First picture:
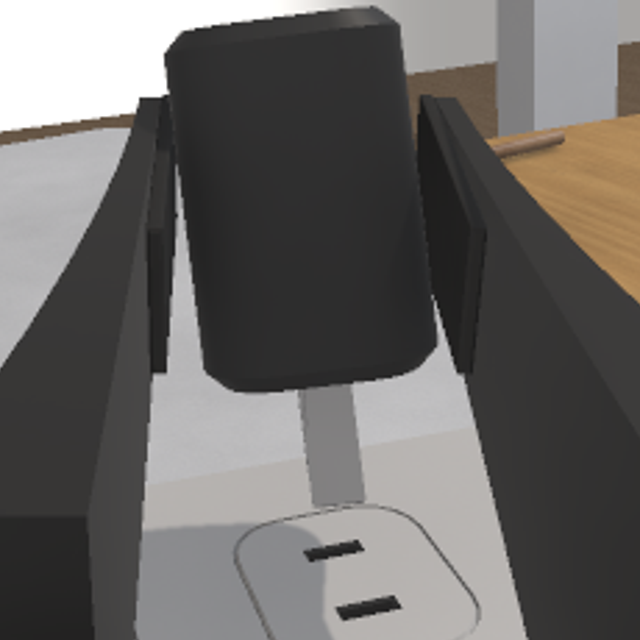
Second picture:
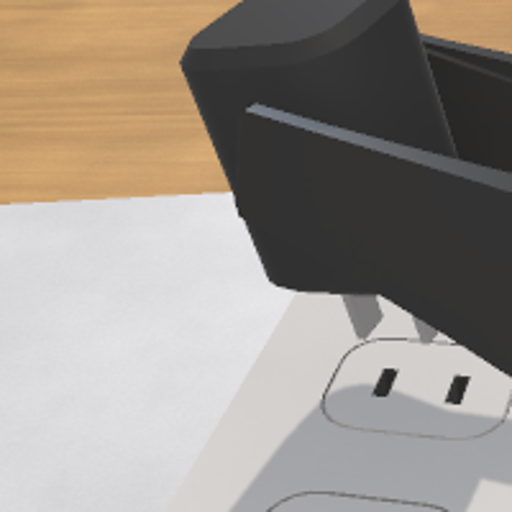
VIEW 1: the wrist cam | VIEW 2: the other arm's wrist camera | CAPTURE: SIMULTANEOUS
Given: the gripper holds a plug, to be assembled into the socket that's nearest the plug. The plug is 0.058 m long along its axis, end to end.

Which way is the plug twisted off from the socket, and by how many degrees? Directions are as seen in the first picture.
Clockwise, 14°
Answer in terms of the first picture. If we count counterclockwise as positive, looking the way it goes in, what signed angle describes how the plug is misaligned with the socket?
-14°
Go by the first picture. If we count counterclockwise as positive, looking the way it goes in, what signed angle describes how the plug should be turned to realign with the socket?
14°
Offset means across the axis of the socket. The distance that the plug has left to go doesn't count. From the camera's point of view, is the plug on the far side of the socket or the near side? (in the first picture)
The far side
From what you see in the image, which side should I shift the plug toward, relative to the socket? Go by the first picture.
The right
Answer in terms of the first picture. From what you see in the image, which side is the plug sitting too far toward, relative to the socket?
The left
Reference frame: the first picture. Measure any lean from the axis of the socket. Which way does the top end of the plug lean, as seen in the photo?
Left
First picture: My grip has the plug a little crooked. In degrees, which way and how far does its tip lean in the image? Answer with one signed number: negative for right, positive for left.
-5°
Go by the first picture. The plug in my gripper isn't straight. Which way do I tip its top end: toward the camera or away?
Toward the camera.
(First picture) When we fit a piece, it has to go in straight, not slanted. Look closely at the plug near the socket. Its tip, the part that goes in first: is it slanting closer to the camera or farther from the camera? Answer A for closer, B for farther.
A
